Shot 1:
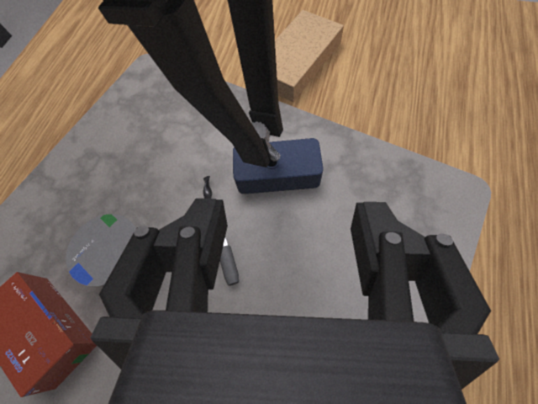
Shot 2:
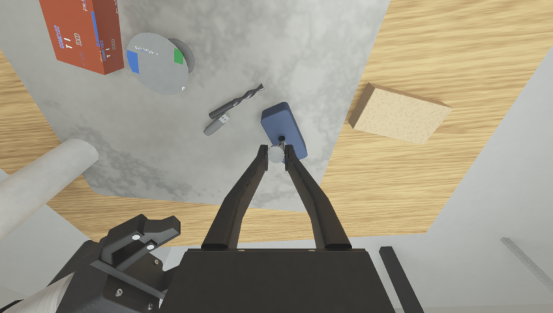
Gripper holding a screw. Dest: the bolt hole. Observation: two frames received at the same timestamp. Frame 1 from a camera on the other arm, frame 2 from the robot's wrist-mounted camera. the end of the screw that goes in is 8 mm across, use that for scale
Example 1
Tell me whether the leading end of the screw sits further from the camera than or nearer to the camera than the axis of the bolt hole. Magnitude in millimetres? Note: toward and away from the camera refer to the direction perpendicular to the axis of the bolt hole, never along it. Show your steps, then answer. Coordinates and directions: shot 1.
Shot 1: tip at (275, 157), bolt hole at (271, 161)
Shot 2: tip at (283, 144), bolt hole at (281, 138)
Let g be the gap along the axis, d the offset away from shot 1's camera, and s the offset to the right in shot 1
s ≈ 4.0 mm
In shot 1 it looks 3.4 mm out along the axis: 0.52 g + 0.86 d - 0.01 s = 3.4
In shot 2 it looks 6.6 mm out along the axis: 0.53 g - 0.32 d + 0.79 s = 6.6
Solving: g = 6.5 mm, d = 0.1 mm
Answer: 0.1 mm further
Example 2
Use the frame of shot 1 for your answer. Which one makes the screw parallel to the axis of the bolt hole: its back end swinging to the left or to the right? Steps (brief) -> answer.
Tip at (275, 157)
10 mm back along its center line: (271, 152)
If it were straight, that would be at (275, 150)
The difference has a component of 4.4 px to the left
At about 1.26 px/mm, that's 4.4 / 1.26 = 3.5 mm
Its back end leans asin(3.5 / 10) = 20° that way, so its tip points to the right
Answer: right
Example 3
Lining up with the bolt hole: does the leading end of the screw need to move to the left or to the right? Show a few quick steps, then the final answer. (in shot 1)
Tip at (275, 157), bolt hole at (271, 161)
Gap along the axis ≈ 6.5 mm
Pushed straight in, it lands at (276, 161)
Its miss has a component of 4.7 px to the right
Scale that way ≈ 1.19 px/mm
Offset = 4.7 / 1.19 = 3.9 mm
Answer: left
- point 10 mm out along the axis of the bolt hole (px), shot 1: (270, 155)
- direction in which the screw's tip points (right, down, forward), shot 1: [0.40, 0.27, 0.88]
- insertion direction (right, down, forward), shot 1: [0.06, 0.40, 0.92]
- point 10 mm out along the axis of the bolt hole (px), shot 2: (281, 143)
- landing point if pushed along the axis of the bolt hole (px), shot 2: (282, 141)
